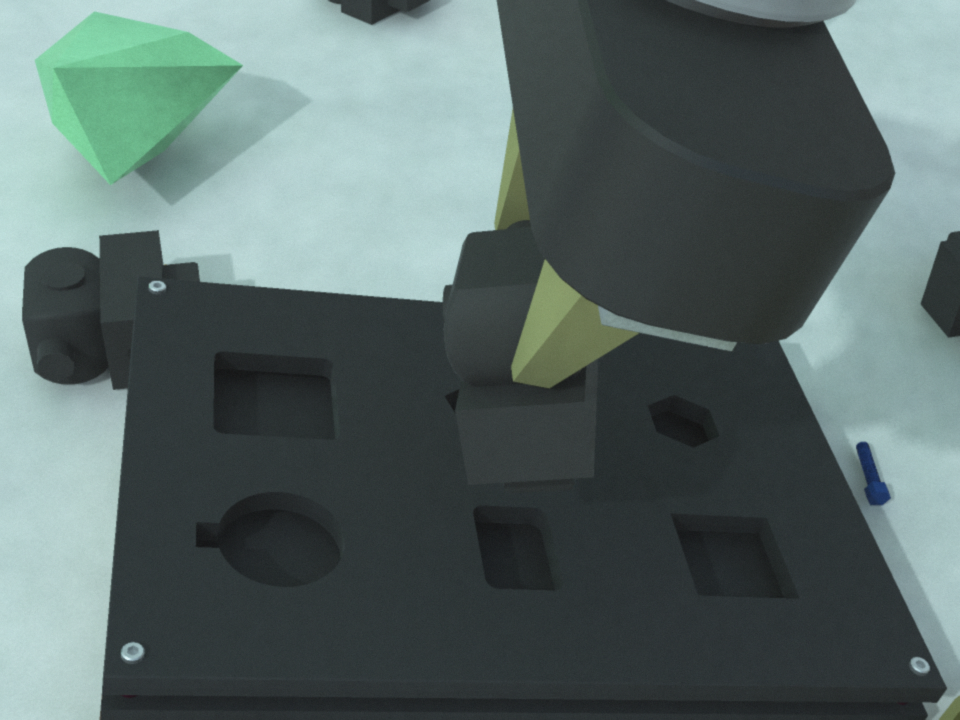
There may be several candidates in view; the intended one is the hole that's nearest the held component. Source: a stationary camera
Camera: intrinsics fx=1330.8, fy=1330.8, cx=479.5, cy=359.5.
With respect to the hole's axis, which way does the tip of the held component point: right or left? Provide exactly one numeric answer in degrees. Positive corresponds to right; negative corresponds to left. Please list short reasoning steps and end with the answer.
Tip at (542,463)
50 mm back along its center line: (514,267)
If it were straight, that would be at (601,289)
The difference has a component of 89.8 px left
At about 4.82 px/mm, that's 89.8 / 4.82 = 18.6 mm
Its tail end leans asin(18.6 / 50) = 22° that way, so its tip points right
Answer: 22

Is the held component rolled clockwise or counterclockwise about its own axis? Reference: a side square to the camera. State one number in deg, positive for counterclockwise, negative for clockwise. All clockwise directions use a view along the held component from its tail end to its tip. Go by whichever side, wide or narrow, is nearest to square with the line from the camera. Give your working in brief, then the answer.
Across its tip, its midline runs from (509,465) to (575,461)
Square to the camera, that would run from (509,467) to (575,458)
So it's rolled about 8° clockwise
Answer: -8

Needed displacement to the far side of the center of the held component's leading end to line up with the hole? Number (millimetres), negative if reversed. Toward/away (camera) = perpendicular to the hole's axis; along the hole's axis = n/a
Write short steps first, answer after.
Tip at (542,463), hole at (517,546)
Gap along the axis ≈ 25.8 mm
Pushed straight in, it lands at (517,539)
Its miss has a component of 7.1 px to the far side
Scale that way ≈ 2.98 px/mm
Offset = 7.1 / 2.98 = 2.4 mm
Answer: -2.4

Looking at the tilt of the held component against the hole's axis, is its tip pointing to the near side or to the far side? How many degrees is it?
4° to the near side

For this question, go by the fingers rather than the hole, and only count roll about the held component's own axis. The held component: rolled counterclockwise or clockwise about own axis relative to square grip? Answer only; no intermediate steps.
clockwise

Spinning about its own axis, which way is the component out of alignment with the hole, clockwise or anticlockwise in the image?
It's out clockwise.

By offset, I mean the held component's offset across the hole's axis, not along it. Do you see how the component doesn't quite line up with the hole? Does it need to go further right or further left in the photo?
It needs to go further right.

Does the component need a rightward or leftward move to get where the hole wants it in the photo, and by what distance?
Rightward, 0.7 mm

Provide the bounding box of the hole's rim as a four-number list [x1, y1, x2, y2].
[471, 504, 565, 590]

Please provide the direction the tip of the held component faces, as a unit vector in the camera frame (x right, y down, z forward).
[0.14, 0.86, 0.49]
